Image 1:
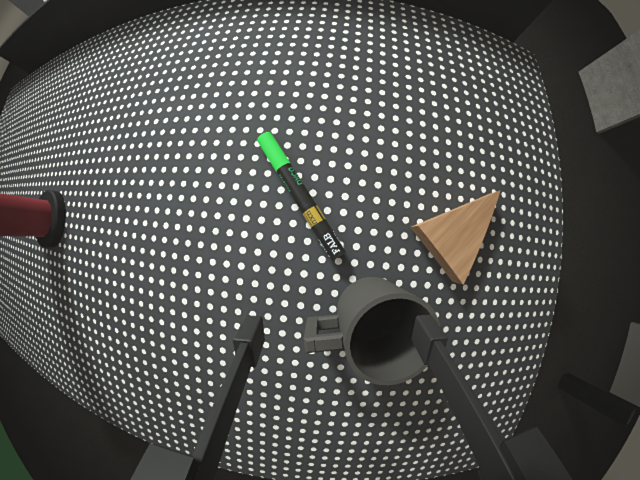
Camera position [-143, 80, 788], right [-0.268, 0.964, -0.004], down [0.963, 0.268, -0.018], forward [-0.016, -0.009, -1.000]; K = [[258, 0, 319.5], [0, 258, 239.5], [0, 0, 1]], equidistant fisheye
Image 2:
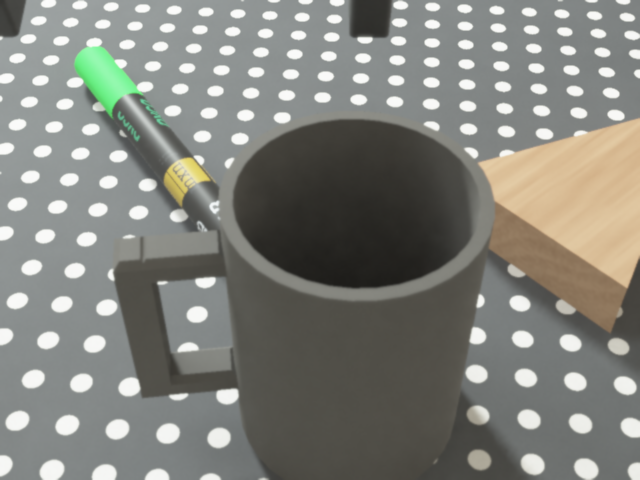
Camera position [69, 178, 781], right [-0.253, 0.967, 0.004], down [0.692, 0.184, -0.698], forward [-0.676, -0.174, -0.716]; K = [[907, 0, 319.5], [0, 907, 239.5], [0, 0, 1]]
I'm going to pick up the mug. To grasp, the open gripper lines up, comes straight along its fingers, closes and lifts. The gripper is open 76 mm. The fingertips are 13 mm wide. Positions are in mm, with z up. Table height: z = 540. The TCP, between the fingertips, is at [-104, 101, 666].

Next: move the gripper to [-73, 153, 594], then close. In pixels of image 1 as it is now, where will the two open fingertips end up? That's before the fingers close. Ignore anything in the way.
[337, 352] and [426, 347]

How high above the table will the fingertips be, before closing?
54 mm

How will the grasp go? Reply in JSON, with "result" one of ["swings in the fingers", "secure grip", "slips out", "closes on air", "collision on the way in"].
{"result": "secure grip"}

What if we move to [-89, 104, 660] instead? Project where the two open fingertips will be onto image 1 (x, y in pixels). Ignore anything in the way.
[264, 352] and [405, 352]

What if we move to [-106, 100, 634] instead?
[273, 309] and [395, 309]

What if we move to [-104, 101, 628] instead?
[276, 310] and [394, 310]

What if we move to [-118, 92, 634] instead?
[266, 287] and [389, 288]

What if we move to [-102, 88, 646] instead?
[249, 315] and [380, 317]

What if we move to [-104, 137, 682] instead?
[334, 361] and [482, 347]

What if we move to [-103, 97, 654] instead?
[261, 322] and [398, 323]

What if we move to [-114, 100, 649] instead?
[271, 304] and [406, 304]
